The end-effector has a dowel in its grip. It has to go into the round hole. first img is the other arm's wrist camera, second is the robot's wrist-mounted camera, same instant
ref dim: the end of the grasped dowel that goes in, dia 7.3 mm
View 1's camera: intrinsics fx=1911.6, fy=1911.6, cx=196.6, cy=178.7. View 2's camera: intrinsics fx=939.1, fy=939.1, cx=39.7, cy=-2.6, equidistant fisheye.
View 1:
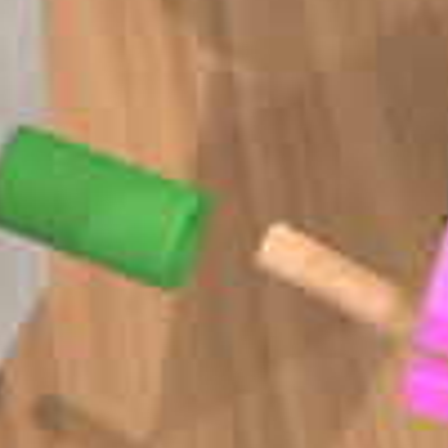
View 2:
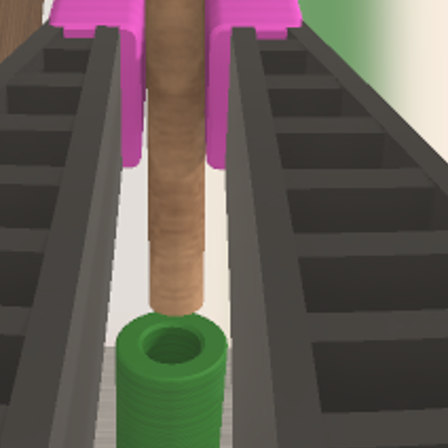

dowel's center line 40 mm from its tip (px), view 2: [174, 10]
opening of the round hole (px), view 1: [187, 243]
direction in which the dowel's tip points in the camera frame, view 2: [0.05, 0.98, 0.18]
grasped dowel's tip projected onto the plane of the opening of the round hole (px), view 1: [200, 217]

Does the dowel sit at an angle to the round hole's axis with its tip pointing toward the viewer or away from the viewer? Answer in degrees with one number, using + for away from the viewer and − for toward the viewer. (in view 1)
4

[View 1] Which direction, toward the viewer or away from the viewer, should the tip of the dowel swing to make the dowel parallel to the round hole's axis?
toward
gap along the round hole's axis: 11 mm
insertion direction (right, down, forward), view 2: [0.05, 0.95, 0.32]
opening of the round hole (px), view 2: [171, 342]
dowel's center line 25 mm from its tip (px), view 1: [412, 320]
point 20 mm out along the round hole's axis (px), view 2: [174, 228]
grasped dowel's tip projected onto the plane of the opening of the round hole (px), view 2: [174, 364]

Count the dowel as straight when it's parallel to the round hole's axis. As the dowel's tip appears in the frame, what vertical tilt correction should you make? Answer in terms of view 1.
Tip tilted down
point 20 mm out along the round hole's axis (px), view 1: [309, 289]

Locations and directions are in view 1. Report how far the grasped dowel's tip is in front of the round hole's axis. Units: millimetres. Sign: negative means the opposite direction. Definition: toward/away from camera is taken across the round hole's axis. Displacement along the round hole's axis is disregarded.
-2

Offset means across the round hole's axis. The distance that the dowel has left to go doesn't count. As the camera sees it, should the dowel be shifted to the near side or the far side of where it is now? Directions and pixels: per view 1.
the near side
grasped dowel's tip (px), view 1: [267, 243]

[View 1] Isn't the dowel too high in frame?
Yes
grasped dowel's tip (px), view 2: [176, 302]

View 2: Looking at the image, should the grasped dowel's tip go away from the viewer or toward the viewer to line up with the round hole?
away

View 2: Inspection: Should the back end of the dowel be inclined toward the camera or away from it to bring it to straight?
The back end should be inclined 8° toward the camera.

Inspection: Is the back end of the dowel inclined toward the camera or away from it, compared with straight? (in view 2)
The back end is inclined 8° away from the camera.

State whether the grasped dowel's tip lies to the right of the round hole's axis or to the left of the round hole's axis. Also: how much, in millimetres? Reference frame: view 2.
0 mm
